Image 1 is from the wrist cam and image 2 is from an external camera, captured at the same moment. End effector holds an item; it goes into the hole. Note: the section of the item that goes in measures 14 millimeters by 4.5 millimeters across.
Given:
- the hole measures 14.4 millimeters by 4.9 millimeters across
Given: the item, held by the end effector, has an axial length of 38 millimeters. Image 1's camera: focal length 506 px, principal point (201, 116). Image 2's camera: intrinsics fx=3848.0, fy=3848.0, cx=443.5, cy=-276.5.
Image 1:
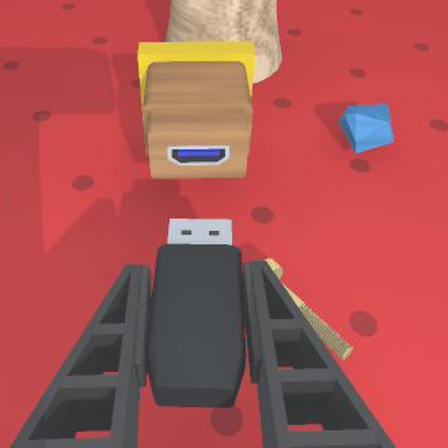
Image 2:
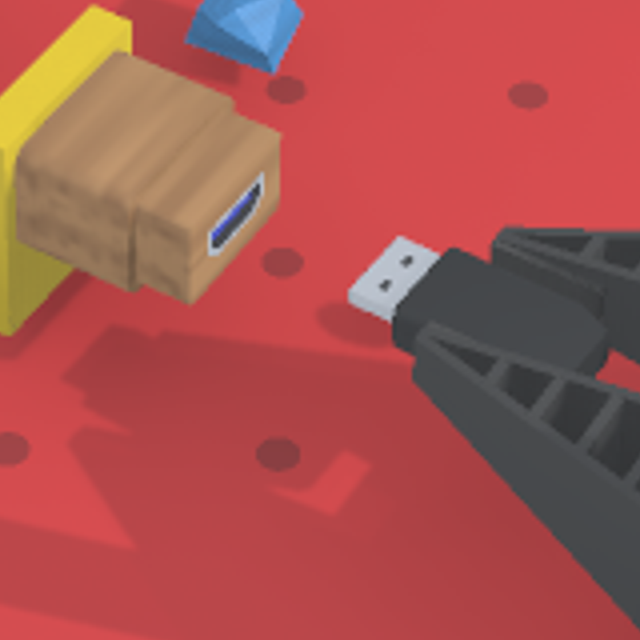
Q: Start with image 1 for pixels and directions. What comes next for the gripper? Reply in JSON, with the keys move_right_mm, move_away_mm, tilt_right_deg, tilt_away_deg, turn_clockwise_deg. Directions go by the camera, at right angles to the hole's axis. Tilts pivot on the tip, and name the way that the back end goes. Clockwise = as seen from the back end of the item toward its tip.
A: {"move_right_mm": 0.0, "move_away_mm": 1.4, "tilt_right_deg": 3, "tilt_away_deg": 2, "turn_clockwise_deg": 1}
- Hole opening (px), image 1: (198, 155)
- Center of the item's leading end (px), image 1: (200, 225)
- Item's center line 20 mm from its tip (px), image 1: (197, 302)
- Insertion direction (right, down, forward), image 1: [-0.03, -0.62, 0.78]
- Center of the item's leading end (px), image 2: (373, 272)
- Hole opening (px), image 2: (235, 218)
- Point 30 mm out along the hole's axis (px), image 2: (401, 291)
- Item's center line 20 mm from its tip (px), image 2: (483, 324)
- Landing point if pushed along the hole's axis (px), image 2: (235, 212)
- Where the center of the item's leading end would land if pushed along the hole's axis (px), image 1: (198, 152)
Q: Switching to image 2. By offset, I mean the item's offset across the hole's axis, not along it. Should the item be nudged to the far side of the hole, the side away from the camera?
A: Yes
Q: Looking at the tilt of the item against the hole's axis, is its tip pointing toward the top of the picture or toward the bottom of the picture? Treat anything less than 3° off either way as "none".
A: none
